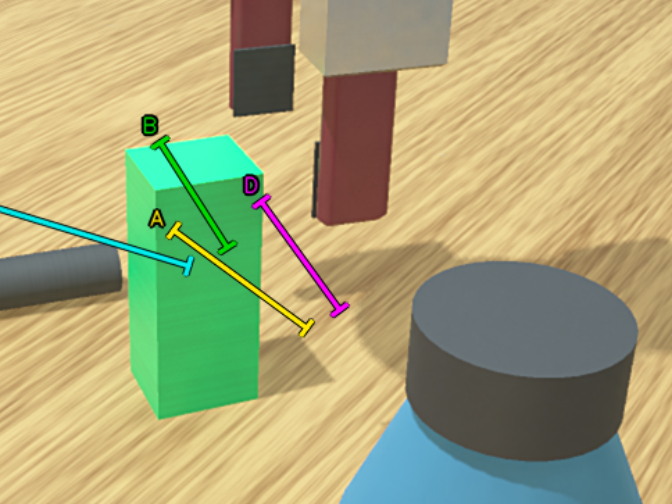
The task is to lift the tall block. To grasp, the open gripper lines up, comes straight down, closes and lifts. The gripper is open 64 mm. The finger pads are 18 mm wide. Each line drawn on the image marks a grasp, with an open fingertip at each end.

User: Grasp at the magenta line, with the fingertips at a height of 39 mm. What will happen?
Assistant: The fingers miss it, and close on air.
